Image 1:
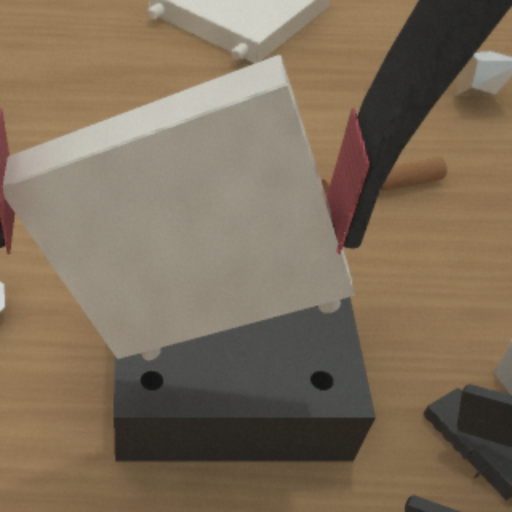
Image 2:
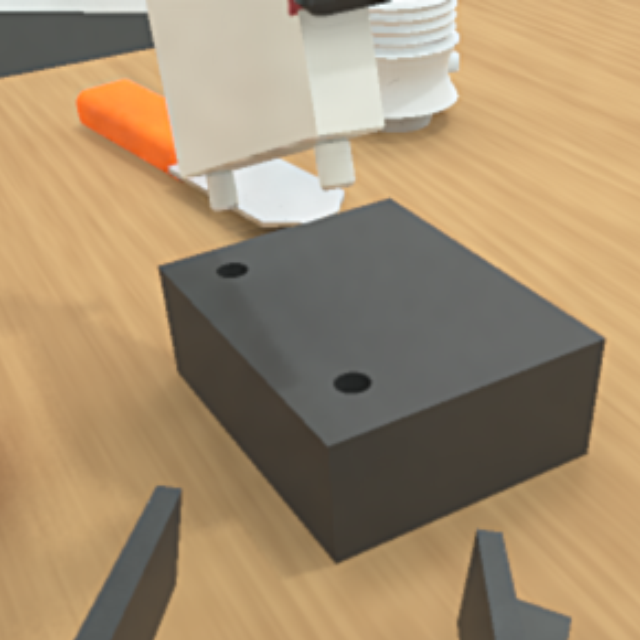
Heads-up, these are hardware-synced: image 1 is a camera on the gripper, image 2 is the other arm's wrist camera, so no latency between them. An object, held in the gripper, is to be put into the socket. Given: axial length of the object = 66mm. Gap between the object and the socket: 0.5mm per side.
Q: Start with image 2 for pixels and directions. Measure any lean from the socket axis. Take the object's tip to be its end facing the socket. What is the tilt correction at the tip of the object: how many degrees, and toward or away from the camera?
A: 24° away from the camera
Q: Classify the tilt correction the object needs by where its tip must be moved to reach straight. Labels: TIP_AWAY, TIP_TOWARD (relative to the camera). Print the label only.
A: TIP_AWAY
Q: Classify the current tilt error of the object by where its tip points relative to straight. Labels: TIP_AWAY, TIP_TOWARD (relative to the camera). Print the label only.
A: TIP_TOWARD
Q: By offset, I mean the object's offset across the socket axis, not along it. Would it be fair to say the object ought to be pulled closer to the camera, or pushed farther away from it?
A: pulled
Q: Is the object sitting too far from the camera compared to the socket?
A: Yes
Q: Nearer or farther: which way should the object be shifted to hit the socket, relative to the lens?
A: Nearer
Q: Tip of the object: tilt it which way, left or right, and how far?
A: 5° to the left
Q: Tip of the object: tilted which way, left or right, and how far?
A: 5° to the right
